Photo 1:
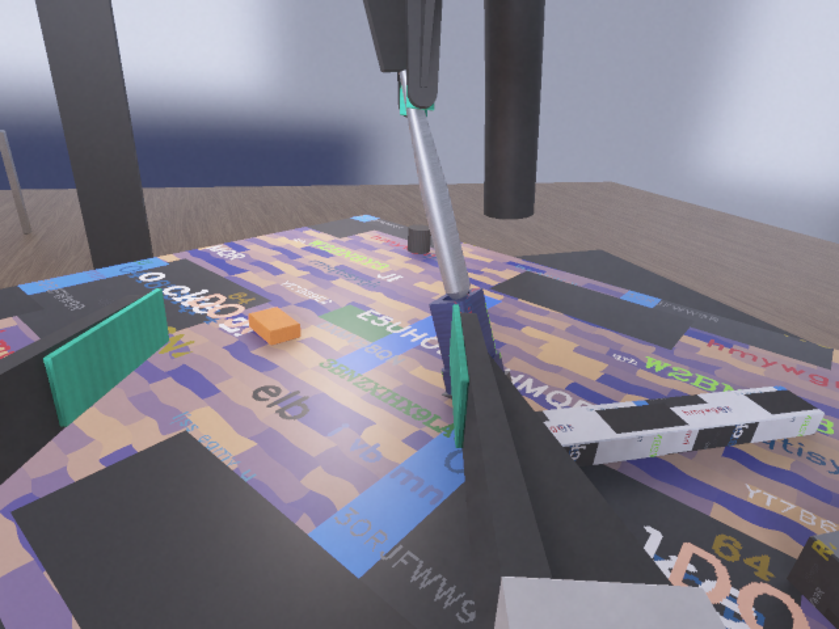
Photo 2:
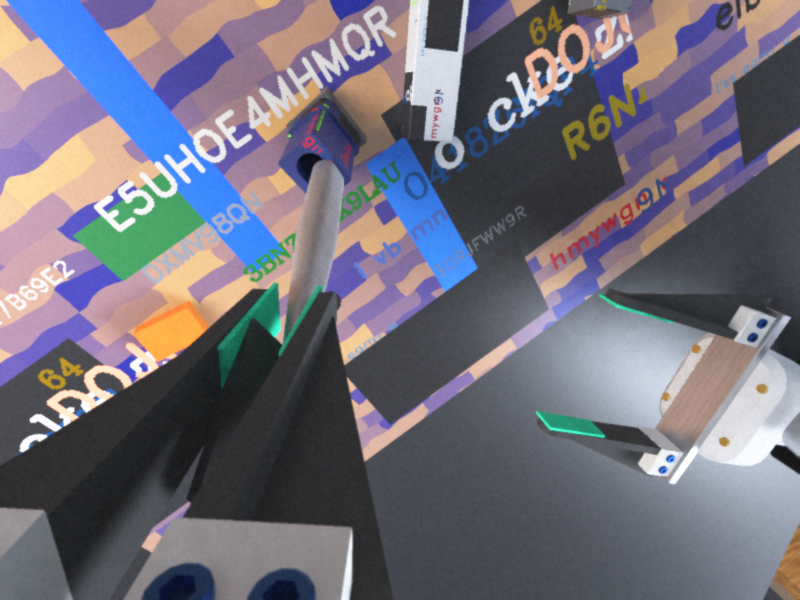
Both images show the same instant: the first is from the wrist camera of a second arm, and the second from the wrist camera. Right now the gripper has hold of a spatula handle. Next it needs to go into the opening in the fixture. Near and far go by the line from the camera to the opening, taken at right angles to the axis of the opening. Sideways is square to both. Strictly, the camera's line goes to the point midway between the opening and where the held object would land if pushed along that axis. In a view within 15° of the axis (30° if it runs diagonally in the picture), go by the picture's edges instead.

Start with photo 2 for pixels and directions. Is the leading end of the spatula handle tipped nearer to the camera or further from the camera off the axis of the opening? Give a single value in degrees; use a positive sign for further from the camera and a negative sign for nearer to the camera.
-1

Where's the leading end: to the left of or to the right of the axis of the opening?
right

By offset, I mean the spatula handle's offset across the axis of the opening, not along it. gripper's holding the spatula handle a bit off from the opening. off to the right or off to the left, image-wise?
to the right

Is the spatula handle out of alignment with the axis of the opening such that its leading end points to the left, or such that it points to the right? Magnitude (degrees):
1 deg left

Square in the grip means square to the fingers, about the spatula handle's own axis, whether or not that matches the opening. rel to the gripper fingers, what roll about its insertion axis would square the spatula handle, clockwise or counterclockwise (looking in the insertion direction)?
clockwise

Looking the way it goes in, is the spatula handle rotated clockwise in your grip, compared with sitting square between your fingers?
No

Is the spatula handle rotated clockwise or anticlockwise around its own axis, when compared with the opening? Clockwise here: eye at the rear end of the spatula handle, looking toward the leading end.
clockwise

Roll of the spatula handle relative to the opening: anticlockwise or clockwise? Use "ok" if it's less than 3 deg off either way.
clockwise
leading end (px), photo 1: (459,296)
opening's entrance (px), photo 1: (456,295)
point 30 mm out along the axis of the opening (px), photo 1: (443,238)
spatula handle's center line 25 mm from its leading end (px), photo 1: (448,248)
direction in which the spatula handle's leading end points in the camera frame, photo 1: [0.25, 0.94, 0.25]
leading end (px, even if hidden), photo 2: (329,172)
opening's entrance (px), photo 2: (315,171)
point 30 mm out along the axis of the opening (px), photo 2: (305,203)
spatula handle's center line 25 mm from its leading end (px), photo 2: (324,199)
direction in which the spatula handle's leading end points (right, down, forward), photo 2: [-0.05, -0.63, 0.78]
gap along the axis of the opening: 0 mm
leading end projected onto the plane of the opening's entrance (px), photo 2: (329,172)
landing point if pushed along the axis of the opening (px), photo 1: (460,297)

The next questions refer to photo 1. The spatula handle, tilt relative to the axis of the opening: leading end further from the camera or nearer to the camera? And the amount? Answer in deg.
1 deg further
